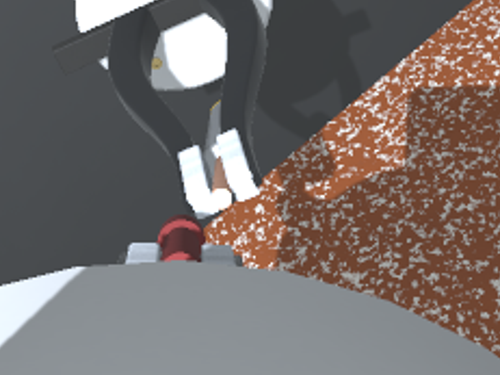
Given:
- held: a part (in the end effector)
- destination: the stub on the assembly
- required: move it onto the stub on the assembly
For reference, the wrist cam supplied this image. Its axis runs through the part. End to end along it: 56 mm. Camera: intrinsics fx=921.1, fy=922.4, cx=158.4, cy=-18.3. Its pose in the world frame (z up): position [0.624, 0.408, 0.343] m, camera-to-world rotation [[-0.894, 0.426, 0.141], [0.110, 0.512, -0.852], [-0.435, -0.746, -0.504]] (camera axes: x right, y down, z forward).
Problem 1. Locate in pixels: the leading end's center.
(182, 237)
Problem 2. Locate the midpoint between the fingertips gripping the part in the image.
(180, 264)
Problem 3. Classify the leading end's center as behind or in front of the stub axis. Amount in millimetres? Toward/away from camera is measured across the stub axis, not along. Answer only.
Behind, 8 mm
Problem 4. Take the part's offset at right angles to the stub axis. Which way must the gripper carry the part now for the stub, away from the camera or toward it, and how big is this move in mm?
Toward the camera, 8 mm.
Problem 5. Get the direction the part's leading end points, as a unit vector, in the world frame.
[0.18, -0.76, -0.63]
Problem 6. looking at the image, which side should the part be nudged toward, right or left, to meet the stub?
right
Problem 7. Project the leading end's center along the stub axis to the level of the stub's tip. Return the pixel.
(184, 225)
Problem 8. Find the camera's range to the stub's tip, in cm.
24.2 cm
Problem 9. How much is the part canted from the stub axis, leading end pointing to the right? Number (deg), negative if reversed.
-2
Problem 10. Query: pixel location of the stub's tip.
(221, 198)
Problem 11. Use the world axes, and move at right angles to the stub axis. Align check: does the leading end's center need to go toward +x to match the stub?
No
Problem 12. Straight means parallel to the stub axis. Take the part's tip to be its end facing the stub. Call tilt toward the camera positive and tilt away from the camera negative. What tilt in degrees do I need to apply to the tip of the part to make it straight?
+10°
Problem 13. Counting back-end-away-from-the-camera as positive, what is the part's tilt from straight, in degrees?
-10 degrees
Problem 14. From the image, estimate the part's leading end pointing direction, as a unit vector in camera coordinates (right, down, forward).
[0.03, 0.16, 0.99]
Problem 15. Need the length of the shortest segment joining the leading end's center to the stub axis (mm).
12 mm
